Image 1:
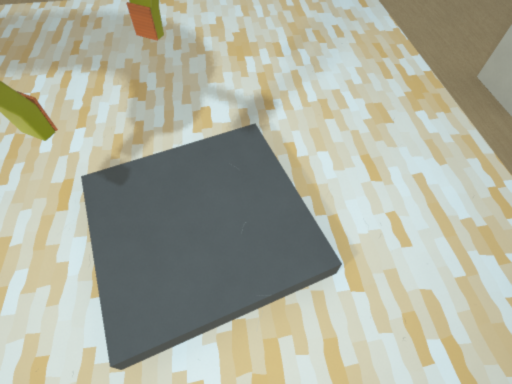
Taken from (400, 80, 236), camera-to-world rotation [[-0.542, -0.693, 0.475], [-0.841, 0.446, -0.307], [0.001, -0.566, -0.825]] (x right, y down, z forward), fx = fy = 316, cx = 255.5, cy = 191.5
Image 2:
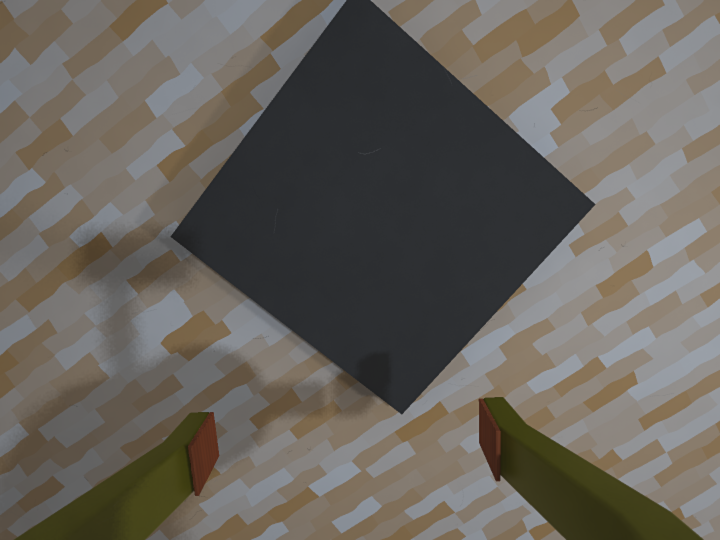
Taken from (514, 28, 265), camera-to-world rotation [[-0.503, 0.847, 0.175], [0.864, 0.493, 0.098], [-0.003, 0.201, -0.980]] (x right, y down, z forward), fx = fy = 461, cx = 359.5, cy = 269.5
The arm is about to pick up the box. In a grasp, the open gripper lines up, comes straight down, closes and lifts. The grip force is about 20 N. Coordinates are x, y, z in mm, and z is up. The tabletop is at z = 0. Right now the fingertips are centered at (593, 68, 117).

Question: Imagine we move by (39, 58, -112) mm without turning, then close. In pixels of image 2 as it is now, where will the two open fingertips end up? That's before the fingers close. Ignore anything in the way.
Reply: (327, 426) and (477, 418)

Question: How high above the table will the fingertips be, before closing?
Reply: 5 mm

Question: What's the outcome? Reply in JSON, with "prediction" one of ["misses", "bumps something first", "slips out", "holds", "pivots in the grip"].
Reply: {"prediction": "misses"}
